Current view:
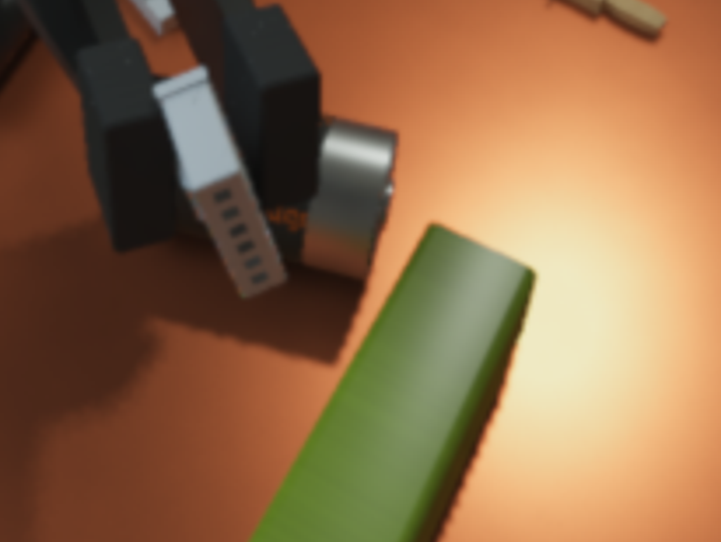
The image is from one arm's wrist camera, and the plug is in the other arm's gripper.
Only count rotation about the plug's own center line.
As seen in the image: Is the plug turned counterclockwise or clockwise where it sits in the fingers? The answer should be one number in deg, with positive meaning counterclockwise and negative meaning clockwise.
15
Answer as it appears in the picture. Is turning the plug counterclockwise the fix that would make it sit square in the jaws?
no
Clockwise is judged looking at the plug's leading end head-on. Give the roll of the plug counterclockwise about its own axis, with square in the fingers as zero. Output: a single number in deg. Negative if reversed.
15
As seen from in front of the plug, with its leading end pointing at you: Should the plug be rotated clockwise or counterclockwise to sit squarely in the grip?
clockwise
